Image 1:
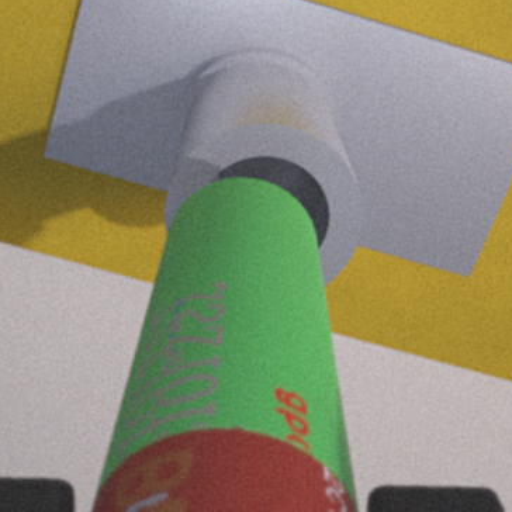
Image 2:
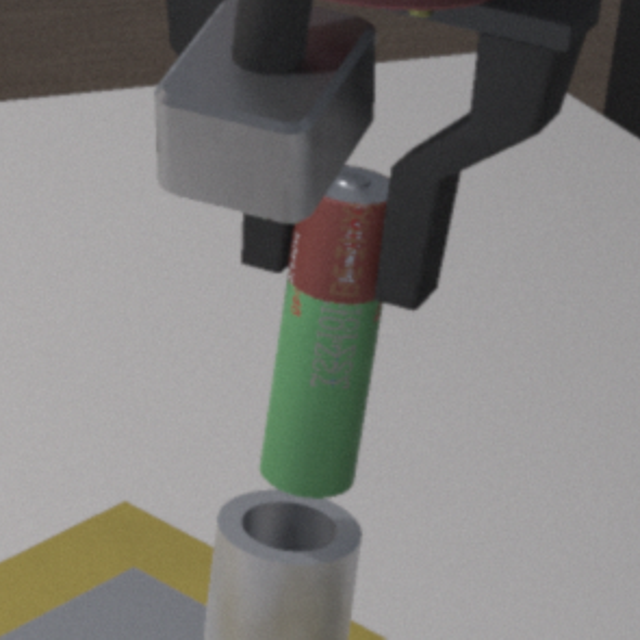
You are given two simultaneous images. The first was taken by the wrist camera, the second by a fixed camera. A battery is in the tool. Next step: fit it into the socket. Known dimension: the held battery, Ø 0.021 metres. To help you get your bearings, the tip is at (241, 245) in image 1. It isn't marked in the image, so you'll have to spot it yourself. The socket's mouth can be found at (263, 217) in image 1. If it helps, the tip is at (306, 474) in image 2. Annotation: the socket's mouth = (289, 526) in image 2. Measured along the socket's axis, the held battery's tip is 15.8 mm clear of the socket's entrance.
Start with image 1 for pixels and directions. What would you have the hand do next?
Move the battery 3 mm right and 3 mm farther from the camera. Then slide it straight in.
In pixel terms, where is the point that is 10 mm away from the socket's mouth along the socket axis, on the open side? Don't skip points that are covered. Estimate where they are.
(265, 247)
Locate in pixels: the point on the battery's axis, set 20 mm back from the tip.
(236, 330)
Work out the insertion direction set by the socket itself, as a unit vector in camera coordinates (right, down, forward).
[0.01, -0.27, 0.96]
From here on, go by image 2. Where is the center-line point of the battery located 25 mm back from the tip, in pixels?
(322, 374)
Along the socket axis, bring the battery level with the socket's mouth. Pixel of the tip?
(298, 537)
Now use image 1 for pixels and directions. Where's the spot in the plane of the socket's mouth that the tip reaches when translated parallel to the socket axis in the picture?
(241, 199)
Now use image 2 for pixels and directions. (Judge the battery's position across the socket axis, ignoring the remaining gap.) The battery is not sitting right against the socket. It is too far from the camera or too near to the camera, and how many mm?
Too near to the camera, by 4 mm.
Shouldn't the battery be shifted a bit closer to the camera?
No
